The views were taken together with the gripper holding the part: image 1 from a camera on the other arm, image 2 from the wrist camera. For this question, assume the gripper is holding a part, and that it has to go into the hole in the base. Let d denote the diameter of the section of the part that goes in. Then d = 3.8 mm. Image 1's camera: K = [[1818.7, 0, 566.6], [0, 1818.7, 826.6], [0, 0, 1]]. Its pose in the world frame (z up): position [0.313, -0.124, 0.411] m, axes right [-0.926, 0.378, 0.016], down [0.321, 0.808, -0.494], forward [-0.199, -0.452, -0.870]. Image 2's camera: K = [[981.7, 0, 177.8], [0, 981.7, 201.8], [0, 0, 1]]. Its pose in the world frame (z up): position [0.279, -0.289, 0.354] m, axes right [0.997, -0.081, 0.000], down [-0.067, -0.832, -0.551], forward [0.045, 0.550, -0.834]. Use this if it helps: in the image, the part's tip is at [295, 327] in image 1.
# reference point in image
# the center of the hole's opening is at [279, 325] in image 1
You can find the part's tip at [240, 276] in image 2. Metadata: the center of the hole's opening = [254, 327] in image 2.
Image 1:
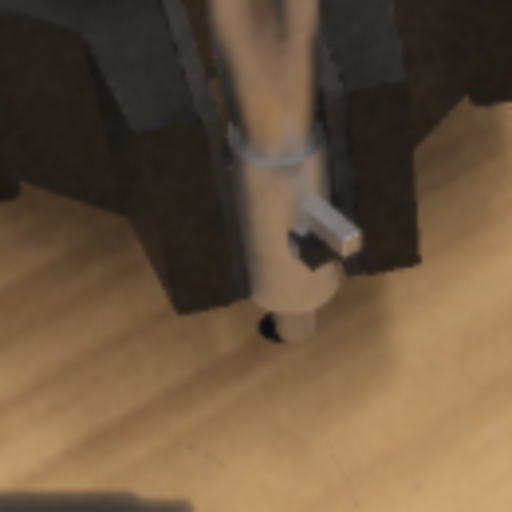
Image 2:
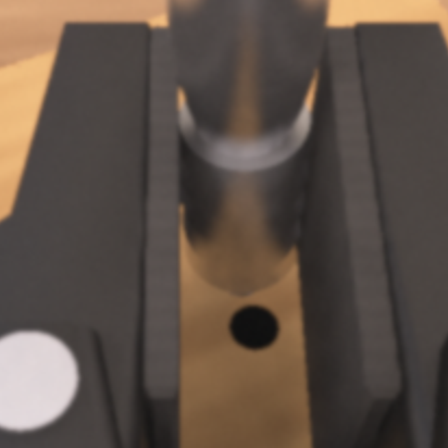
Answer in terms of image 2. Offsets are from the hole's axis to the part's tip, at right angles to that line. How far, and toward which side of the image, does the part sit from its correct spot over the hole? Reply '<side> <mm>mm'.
left 1.6mm
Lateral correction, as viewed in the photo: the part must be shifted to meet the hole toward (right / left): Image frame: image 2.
Right
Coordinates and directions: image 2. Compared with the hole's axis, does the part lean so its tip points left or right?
right
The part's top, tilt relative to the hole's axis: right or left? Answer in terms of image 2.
left
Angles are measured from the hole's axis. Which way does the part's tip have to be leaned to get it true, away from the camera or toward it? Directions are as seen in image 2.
Toward
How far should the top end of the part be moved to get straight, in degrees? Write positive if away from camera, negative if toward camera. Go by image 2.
+1.7°
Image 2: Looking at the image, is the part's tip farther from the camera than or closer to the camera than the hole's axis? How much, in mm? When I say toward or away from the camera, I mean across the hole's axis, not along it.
farther, 3.1 mm
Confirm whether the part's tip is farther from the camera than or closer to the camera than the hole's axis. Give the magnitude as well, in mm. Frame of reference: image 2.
farther, 3.1 mm
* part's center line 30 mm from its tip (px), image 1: [266, 47]
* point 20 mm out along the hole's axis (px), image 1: [251, 158]
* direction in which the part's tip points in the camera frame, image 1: [-0.05, 0.52, 0.85]
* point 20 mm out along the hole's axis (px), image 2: [274, 190]
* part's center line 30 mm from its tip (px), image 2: [246, 26]
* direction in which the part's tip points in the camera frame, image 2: [0.04, 0.53, 0.85]
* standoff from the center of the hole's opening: 2.6 mm
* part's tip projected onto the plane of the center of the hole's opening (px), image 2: [238, 291]
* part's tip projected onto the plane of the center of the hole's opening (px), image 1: [298, 347]
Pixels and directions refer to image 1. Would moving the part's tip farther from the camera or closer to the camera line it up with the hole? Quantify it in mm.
farther, 3.1 mm
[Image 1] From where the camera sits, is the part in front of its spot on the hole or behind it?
in front
